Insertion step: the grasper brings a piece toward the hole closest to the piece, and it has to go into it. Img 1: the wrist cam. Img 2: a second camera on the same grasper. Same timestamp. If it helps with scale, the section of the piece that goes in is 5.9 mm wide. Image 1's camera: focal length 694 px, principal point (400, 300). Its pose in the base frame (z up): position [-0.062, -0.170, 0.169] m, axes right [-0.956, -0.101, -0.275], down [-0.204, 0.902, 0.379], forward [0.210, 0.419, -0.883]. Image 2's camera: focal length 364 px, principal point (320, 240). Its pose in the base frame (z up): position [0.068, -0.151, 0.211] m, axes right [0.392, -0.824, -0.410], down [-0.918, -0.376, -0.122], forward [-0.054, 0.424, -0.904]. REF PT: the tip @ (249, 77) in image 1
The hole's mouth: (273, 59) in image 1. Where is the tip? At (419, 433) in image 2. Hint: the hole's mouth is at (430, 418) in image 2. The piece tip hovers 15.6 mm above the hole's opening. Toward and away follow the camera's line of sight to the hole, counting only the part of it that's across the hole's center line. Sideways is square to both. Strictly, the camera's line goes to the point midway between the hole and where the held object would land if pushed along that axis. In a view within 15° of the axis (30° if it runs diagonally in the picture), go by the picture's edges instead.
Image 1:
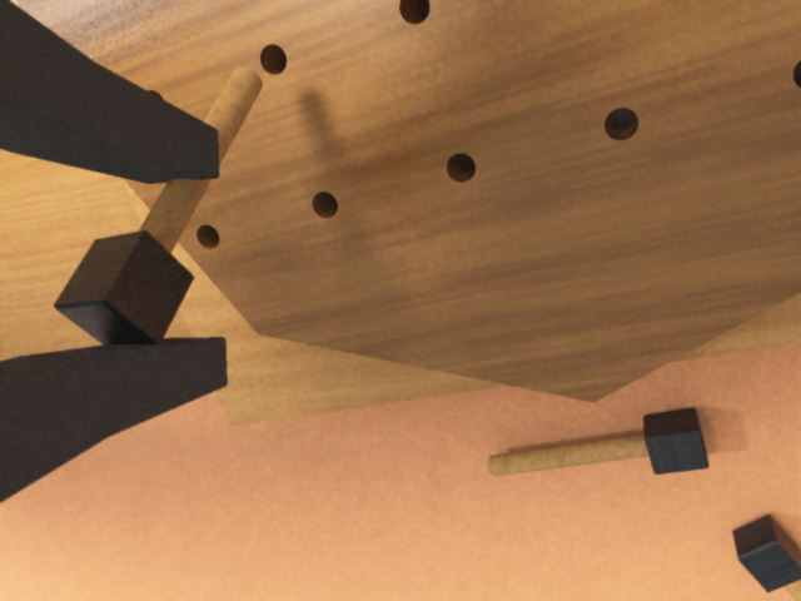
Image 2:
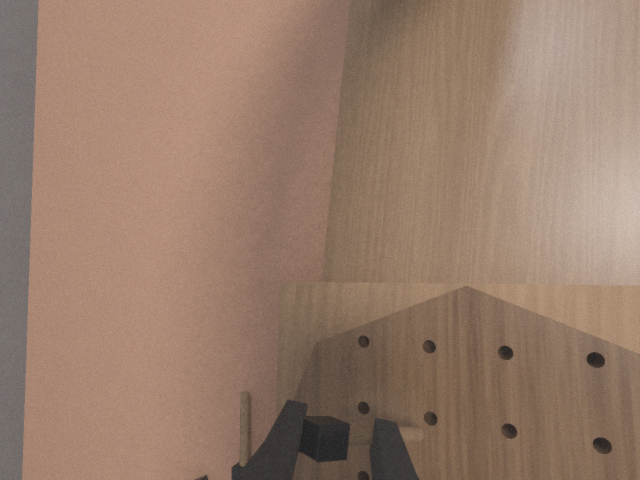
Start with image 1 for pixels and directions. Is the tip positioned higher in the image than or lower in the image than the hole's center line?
lower
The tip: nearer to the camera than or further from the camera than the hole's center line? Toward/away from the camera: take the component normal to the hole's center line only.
nearer
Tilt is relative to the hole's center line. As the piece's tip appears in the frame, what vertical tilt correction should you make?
Tip tilted down
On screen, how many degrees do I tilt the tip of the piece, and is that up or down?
31°, down
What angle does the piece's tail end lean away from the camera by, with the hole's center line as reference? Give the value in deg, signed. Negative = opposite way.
7
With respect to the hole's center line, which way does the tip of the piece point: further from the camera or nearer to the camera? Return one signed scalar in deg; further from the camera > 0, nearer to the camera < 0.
-7
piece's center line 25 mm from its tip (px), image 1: (195, 171)
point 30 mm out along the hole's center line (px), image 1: (196, 72)
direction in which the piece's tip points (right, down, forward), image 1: [0.24, -0.81, 0.54]
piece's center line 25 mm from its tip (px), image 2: (376, 435)
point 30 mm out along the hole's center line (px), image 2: (420, 444)
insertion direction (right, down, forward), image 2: [0.41, 0.12, 0.90]
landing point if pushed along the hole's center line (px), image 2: (424, 421)
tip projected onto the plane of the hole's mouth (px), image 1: (284, 70)
